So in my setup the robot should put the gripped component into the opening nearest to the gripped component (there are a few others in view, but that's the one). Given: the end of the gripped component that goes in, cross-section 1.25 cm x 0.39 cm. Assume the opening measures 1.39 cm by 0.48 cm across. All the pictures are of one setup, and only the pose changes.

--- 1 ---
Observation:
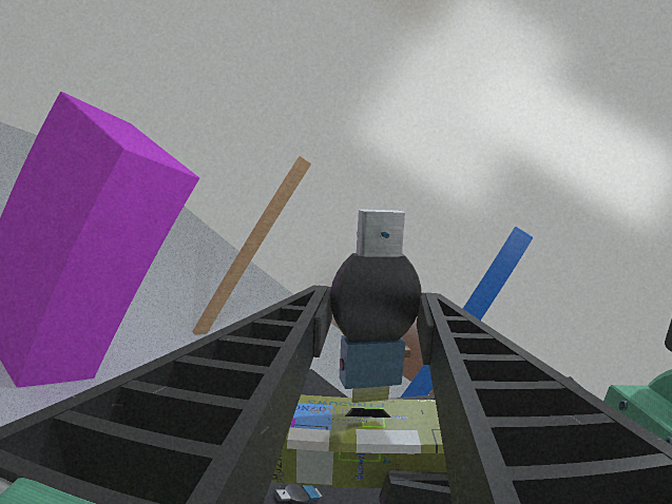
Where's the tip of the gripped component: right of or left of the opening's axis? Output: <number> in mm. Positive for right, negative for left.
-0.1
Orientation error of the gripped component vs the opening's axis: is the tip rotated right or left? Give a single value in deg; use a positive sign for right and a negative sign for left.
0
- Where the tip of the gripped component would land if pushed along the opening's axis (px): [367, 413]

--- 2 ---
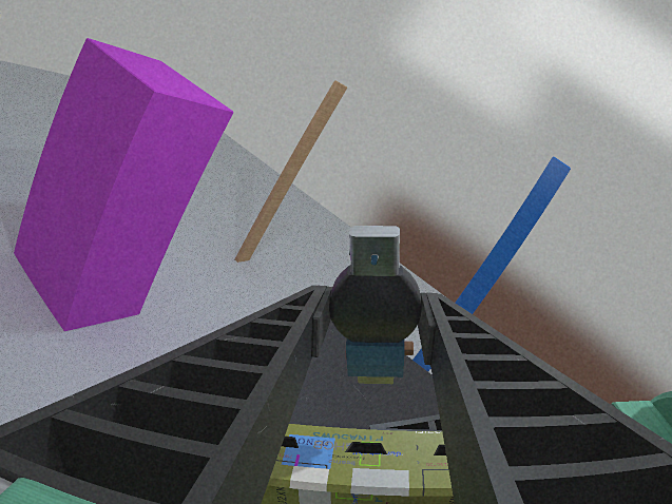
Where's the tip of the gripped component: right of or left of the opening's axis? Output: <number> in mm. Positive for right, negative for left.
2.2
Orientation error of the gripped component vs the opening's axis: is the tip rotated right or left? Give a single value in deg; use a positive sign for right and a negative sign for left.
2
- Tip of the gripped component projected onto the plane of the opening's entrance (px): [373, 429]

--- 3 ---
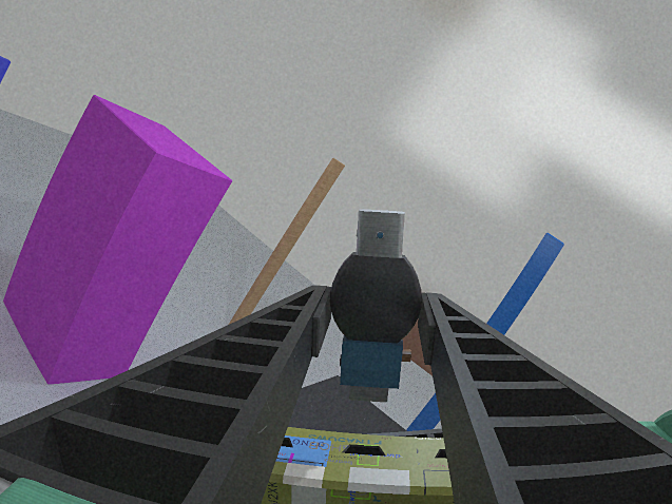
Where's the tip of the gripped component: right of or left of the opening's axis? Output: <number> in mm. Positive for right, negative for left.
0.0
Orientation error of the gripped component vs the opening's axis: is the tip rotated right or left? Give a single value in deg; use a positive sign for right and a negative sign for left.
0
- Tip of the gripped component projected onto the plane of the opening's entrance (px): [364, 449]

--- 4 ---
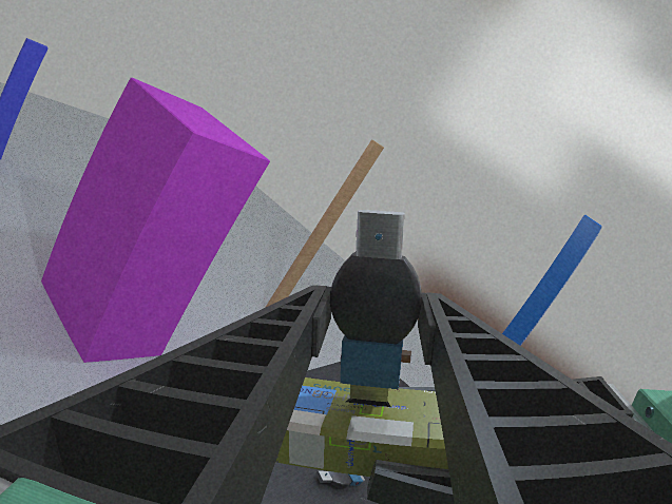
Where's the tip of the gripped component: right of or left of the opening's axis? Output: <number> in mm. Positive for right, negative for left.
0.0
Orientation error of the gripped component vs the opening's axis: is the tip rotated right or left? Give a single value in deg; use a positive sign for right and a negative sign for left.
0
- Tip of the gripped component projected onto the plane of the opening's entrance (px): [368, 400]

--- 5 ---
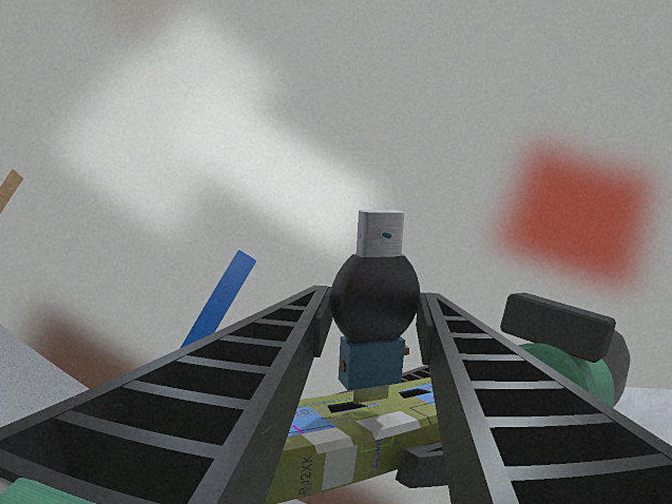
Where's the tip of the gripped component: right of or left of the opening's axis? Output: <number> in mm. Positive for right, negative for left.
7.3
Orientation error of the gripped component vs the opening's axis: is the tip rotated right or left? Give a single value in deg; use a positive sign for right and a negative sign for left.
3
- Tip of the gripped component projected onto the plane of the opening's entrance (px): [366, 409]

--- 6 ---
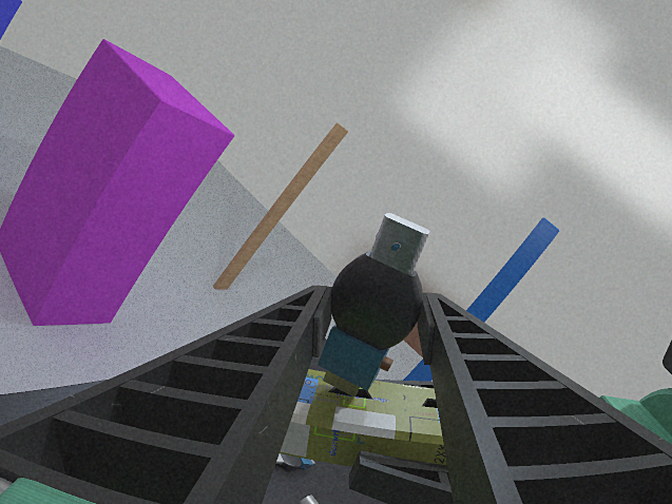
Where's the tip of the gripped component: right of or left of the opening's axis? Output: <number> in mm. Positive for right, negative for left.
-3.8
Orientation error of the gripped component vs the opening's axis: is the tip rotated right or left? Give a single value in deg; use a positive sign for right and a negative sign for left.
-11
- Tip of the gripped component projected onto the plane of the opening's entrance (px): [340, 390]
